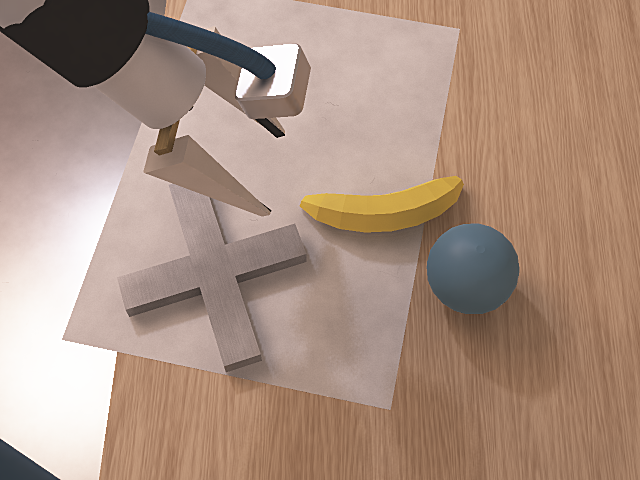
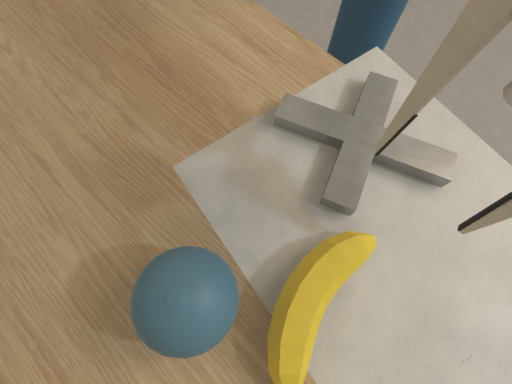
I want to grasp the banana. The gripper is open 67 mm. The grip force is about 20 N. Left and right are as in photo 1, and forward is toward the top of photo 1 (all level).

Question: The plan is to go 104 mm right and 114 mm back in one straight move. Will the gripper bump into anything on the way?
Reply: No.
